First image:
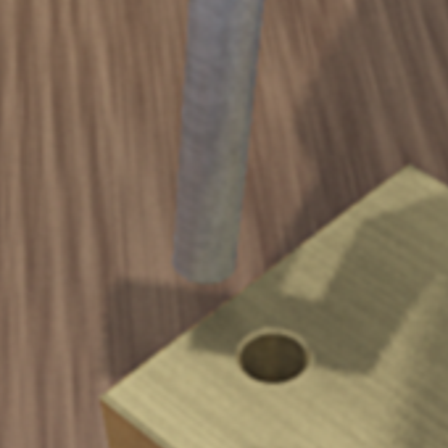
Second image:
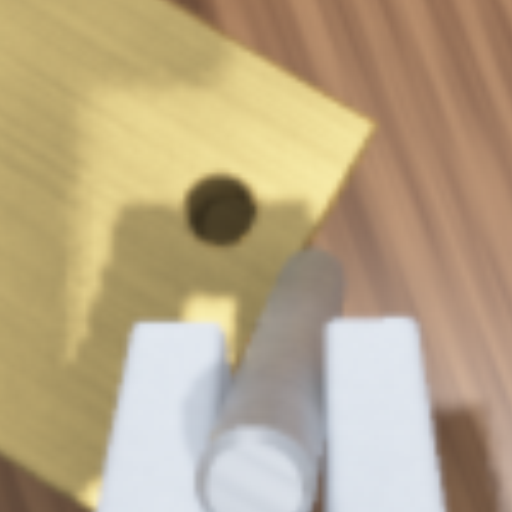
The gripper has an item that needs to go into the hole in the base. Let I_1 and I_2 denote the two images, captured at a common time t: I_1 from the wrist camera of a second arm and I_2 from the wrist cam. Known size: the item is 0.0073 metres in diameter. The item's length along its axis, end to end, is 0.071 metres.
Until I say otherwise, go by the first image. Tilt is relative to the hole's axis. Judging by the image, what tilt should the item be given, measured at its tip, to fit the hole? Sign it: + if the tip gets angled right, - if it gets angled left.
7°
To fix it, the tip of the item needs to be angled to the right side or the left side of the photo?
It needs to be angled to the right side.
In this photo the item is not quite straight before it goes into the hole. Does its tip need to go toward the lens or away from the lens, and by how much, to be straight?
Away from the lens, 10°
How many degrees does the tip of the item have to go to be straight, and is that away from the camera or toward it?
10°, away from the camera
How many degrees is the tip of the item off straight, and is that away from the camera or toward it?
10°, toward the camera
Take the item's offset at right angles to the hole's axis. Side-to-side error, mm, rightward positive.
-8 mm
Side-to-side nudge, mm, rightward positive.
8 mm
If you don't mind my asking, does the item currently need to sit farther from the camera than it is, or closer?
closer
